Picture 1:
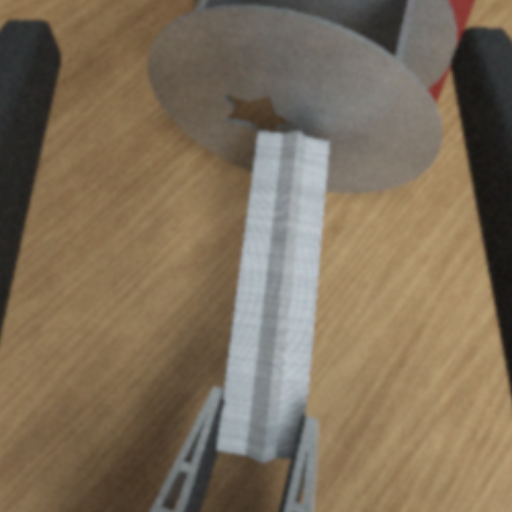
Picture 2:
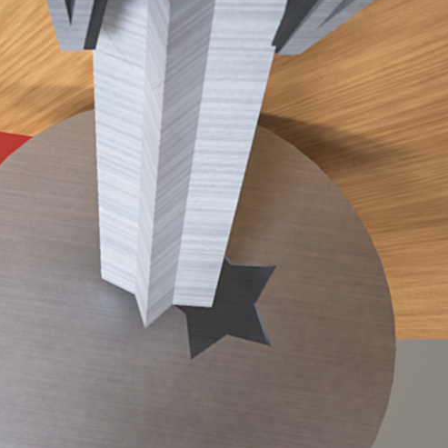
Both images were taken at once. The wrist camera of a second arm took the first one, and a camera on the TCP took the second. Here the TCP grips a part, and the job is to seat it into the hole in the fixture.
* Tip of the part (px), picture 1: [292, 139]
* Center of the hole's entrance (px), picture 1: [256, 116]
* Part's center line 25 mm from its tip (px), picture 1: [286, 193]
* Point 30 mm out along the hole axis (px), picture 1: [236, 171]
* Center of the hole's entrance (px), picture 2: [218, 296]
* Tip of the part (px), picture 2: [159, 276]
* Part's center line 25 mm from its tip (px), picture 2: [164, 234]
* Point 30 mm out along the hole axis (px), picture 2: [247, 282]
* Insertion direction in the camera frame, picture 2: [-0.02, 0.26, 0.96]
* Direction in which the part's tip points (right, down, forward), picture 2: [0.10, 0.55, 0.83]
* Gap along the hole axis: 5.8 mm
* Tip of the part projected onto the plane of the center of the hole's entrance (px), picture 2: [156, 279]
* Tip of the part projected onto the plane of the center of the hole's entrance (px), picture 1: [295, 129]

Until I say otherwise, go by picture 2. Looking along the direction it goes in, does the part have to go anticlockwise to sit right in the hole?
No

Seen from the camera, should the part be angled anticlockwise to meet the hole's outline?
No

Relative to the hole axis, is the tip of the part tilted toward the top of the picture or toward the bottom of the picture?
Down

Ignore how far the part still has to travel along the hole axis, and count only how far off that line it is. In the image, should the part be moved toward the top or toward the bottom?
Bottom

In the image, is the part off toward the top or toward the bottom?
Top

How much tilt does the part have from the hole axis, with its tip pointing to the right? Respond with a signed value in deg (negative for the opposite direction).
7

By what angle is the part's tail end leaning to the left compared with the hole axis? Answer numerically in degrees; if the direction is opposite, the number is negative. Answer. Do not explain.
7
